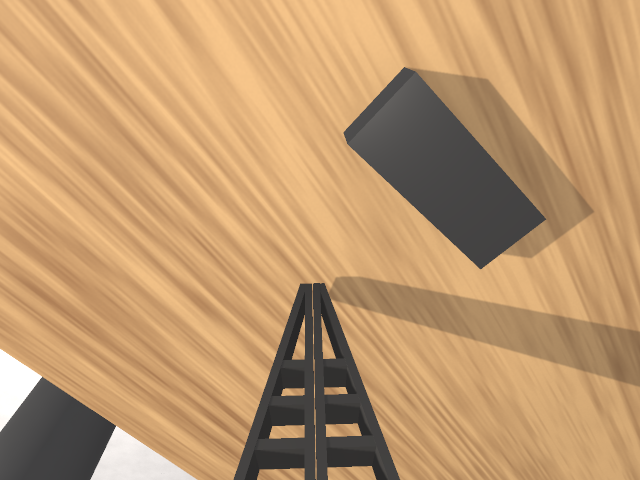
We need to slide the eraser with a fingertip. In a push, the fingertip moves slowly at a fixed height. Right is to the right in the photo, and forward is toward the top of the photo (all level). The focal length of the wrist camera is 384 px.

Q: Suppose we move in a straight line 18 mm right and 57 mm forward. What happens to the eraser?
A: It slides, and turns clockwise by about 30° (seen from above).
